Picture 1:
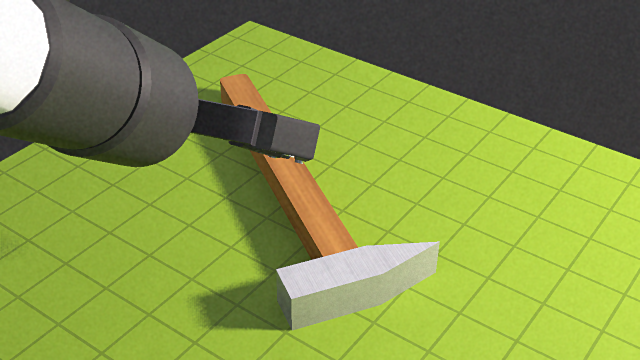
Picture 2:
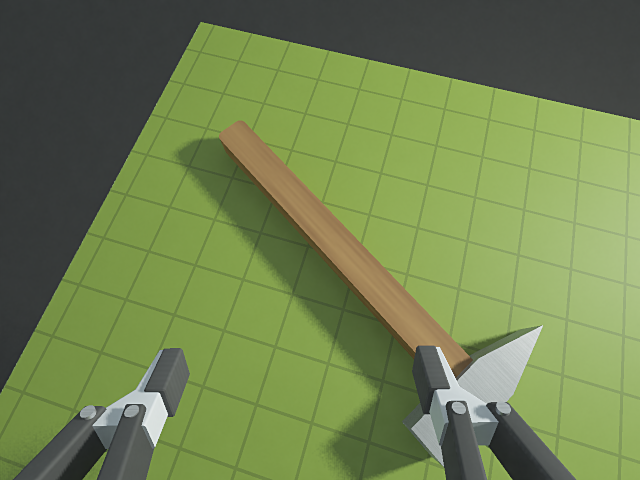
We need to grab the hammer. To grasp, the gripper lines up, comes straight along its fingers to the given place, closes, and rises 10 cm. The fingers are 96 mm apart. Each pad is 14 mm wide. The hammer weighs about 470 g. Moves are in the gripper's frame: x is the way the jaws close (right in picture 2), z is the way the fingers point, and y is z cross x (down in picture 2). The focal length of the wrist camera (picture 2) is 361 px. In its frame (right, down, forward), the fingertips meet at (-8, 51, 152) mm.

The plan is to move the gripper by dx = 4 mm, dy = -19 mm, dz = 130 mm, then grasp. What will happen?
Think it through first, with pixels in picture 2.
Open fingertips: (244, 194) and (381, 192)
Their height above the table: 21 mm
Way in: clear.
The fingers overlap it by 6 mm from their tips.
They meet a corner or a slope.
That's too steep for friction to hold.
Answer: It slips out of the fingers as they lift.

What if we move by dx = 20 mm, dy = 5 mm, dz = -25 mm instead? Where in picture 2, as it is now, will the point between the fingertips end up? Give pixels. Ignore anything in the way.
(351, 422)

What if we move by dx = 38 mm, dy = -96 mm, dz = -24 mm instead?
(445, 153)

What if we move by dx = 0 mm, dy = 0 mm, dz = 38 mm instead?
(303, 300)

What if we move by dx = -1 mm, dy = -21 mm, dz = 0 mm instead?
(294, 323)
